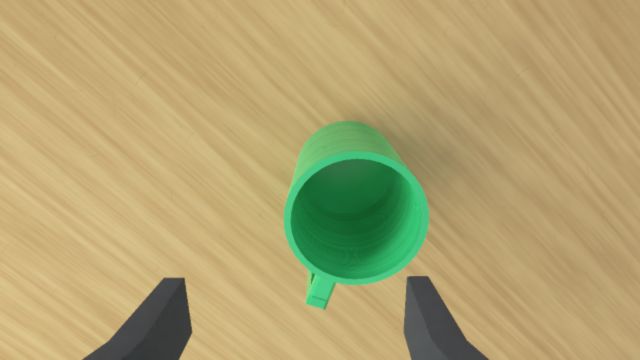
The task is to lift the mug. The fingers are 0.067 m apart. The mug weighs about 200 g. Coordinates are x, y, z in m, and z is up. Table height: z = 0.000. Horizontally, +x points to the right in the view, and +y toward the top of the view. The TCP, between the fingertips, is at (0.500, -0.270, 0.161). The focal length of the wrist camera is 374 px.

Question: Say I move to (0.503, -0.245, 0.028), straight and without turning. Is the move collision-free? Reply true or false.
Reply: false

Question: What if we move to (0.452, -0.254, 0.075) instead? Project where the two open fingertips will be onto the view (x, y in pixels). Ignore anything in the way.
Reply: (152, 174) and (280, 173)

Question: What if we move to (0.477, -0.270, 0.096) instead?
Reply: (189, 220) and (330, 219)

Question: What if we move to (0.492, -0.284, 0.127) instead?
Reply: (204, 282) and (367, 281)

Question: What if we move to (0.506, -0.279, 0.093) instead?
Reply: (252, 235) and (388, 234)

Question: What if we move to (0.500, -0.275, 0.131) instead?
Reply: (216, 268) and (388, 267)

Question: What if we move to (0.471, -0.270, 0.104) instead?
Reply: (171, 226) and (317, 225)
